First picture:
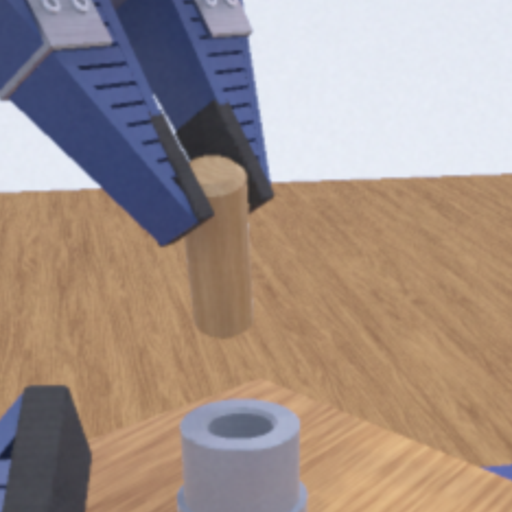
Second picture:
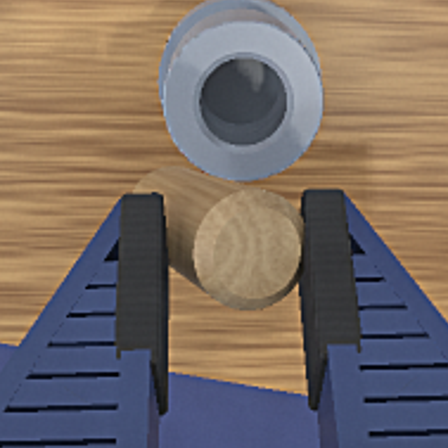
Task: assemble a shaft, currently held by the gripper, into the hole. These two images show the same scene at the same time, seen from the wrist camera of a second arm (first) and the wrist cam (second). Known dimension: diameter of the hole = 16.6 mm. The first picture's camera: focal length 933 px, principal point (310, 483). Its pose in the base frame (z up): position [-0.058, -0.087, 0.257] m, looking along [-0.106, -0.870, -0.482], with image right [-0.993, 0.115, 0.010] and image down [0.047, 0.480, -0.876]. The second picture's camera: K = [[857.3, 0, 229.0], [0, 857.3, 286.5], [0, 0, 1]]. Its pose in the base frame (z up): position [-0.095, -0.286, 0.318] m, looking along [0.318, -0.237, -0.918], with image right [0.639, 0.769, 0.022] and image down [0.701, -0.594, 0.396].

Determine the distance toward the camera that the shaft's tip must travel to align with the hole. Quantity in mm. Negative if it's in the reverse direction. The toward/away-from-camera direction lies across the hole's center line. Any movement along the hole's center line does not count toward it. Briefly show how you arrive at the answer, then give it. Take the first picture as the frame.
Tip at (224, 324), hole at (240, 422)
Gap along the axis ≈ 19.2 mm
Pushed straight in, it lands at (227, 392)
Its miss has a component of 30.6 px away from the camera
Scale that way ≈ 1.57 px/mm
Offset = 30.6 / 1.57 = 19.5 mm
Final answer: 19.5

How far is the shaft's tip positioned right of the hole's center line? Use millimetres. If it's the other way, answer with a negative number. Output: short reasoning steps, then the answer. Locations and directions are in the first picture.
Tip at (224, 324), hole at (240, 422)
Gap along the axis ≈ 19.2 mm
Pushed straight in, it lands at (227, 392)
Its miss has a component of 12.2 px left
Scale that way ≈ 3.84 px/mm
Offset = 12.2 / 3.84 = 3.2 mm
Final answer: -3.2

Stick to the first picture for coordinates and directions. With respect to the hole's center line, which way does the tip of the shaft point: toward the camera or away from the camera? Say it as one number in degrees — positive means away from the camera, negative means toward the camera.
20

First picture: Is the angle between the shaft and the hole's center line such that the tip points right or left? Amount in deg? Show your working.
Tip at (224, 324)
30 mm back along its center line: (215, 224)
If it were straight, that would be at (220, 206)
The difference has a component of 4.9 px left
At about 4.17 px/mm, that's 4.9 / 4.17 = 1.2 mm
Its rear end leans asin(1.2 / 30) = 2° that way, so its tip points right
Final answer: Right, 2°

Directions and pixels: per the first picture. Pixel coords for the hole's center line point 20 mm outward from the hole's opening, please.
(238, 347)

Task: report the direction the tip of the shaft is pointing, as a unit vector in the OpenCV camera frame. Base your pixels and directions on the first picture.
[0.00, 0.66, 0.75]

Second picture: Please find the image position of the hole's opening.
(243, 103)

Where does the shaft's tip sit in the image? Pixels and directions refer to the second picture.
(169, 210)

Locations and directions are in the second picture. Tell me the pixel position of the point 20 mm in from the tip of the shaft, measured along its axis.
(202, 226)

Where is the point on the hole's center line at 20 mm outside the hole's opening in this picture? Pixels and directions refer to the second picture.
(248, 128)

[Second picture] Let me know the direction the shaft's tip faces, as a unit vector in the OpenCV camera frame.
[-0.31, -0.20, 0.93]

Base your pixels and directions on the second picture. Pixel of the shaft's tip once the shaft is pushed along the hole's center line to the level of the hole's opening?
(173, 179)

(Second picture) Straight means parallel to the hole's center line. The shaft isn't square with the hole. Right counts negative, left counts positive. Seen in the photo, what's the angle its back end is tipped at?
-17°

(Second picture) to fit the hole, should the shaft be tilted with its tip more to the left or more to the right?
right

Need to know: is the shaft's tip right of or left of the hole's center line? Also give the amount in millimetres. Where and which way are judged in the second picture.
Left, 13.4 mm

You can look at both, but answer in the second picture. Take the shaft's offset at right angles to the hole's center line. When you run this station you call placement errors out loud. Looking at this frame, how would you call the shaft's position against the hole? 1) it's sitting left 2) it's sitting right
1
